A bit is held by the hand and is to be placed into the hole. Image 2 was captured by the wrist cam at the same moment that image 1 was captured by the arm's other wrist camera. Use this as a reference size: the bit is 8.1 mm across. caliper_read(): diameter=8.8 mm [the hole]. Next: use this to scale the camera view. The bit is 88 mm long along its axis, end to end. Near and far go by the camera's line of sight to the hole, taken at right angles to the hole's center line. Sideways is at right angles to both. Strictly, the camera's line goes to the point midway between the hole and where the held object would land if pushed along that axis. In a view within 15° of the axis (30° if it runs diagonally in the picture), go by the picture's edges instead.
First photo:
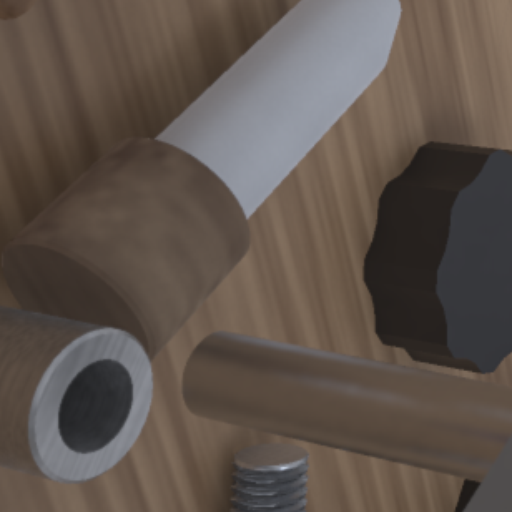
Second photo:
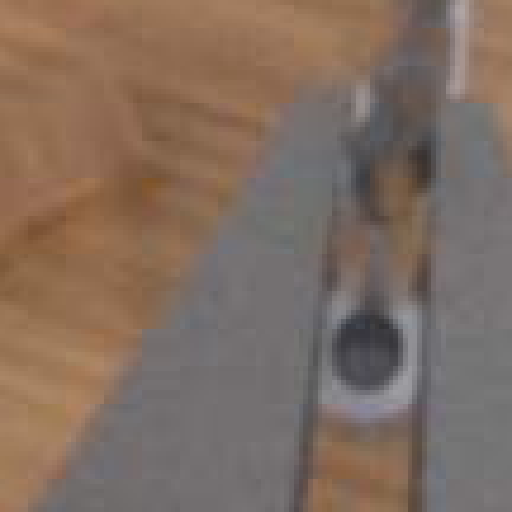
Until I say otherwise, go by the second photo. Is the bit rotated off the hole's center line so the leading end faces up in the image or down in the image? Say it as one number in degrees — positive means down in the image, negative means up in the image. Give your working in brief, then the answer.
Leading end at (376, 277)
50 mm back along its center line: (389, 137)
If it were straight, that would be at (388, 136)
The difference has a component of 0.7 px down in the image
At about 12.52 px/mm, that's 0.7 / 12.52 = 0.1 mm
Its tail end leans asin(0.1 / 50) = 0° that way
Answer: 0
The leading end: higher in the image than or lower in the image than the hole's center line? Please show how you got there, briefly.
Leading end at (376, 277), hole at (367, 350)
Gap along the axis ≈ 8.8 mm
Pushed straight in, it lands at (375, 293)
Its miss has a component of 56.7 px up in the image
Scale that way ≈ 9.38 px/mm
Offset = 56.7 / 9.38 = 6.0 mm
Answer: higher
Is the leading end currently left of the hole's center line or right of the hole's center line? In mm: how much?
0.6 mm right
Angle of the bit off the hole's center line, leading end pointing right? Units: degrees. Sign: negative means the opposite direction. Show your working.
Leading end at (376, 277)
50 mm back along its center line: (389, 137)
If it were straight, that would be at (388, 136)
The difference has a component of 0.2 px right
At about 12.64 px/mm, that's 0.2 / 12.64 = 0.0 mm
Its tail end leans asin(0.0 / 50) = 0° that way
Answer: 0
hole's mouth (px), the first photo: (96, 406)
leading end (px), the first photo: (207, 372)
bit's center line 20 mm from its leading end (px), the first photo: (377, 408)
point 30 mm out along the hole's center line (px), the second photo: (372, 294)
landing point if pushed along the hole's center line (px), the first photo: (139, 358)
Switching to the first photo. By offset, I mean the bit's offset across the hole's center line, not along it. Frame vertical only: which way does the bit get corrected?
Toward the bottom
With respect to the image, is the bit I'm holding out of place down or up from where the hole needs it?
up
